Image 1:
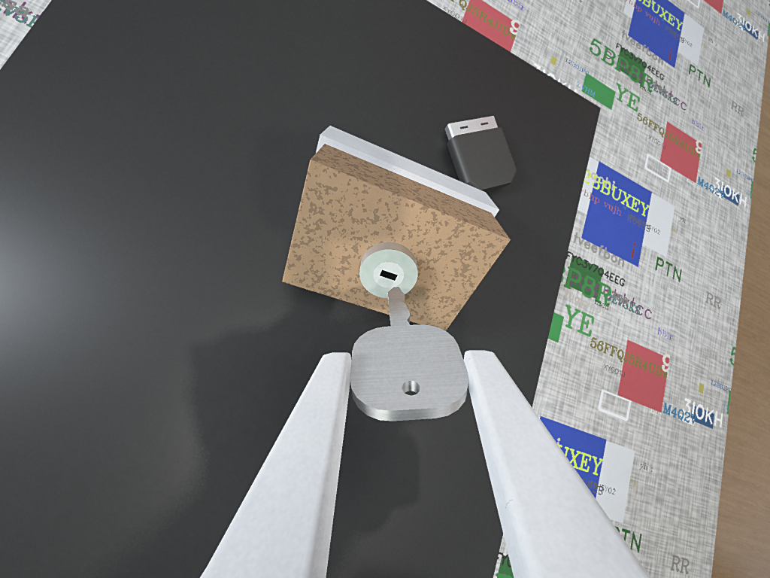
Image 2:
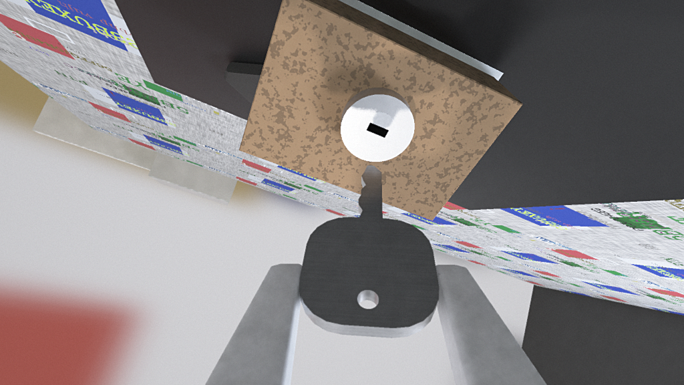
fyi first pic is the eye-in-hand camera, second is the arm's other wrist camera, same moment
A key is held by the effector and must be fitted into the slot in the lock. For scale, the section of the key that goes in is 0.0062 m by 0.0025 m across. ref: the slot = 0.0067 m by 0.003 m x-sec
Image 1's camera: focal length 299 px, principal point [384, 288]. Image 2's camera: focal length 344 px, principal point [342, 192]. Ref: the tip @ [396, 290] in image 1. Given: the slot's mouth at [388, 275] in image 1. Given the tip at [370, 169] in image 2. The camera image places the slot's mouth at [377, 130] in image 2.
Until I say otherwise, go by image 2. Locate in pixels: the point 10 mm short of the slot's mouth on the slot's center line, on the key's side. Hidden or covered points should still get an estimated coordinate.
[379, 145]

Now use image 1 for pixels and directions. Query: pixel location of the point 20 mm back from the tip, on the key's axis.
[401, 326]

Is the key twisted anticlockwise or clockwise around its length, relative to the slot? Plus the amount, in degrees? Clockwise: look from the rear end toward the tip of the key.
23.7° anticlockwise

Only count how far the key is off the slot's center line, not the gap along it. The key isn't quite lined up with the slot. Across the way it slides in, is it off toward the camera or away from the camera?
toward

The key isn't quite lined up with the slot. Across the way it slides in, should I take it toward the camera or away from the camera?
away

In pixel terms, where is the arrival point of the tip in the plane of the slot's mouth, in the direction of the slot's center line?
[395, 265]

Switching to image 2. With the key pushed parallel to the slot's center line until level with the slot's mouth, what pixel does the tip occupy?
[367, 142]

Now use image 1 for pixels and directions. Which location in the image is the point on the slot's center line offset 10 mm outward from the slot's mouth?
[388, 290]

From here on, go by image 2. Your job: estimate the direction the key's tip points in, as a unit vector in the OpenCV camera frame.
[0.07, -0.64, 0.76]

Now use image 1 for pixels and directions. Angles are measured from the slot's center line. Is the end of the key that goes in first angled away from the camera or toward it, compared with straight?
away

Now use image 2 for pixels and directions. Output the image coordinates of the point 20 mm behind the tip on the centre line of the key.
[369, 217]

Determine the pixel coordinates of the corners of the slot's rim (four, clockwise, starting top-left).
[370, 122], [389, 130], [384, 137], [365, 130]

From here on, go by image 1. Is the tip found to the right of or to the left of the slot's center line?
right

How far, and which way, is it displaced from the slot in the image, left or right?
3 mm right

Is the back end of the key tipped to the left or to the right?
right

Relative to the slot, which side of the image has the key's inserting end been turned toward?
Left
